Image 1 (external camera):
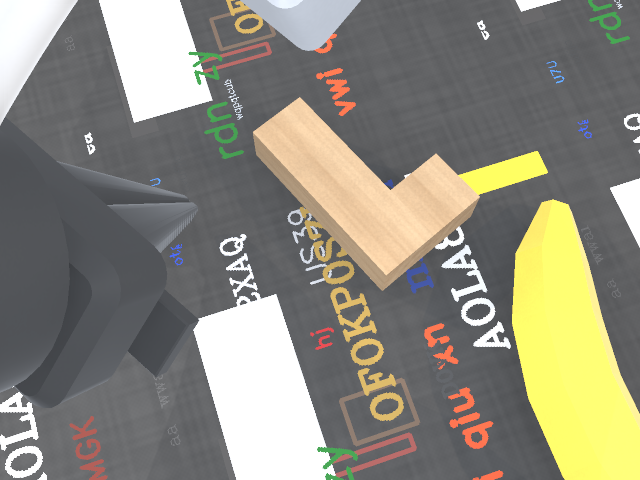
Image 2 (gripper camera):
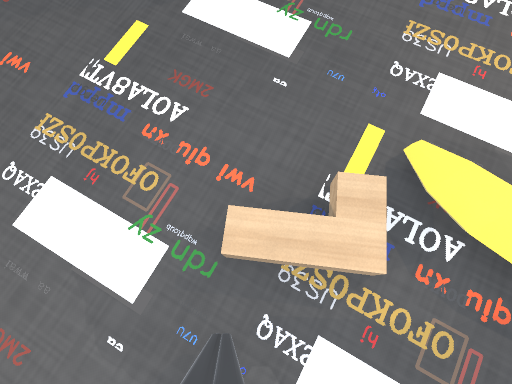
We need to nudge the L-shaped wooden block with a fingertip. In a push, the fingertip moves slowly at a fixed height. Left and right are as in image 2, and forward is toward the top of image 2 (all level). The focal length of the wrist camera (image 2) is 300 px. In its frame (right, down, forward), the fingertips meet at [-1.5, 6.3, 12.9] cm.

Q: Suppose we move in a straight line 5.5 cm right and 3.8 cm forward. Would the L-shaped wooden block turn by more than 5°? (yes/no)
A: yes

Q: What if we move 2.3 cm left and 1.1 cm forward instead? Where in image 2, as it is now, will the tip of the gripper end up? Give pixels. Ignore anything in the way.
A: [171, 311]

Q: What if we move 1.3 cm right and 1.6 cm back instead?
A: [252, 380]

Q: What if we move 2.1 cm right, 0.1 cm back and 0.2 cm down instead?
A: [271, 339]

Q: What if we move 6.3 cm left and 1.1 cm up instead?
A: [63, 342]

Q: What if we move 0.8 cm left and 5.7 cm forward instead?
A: [210, 209]
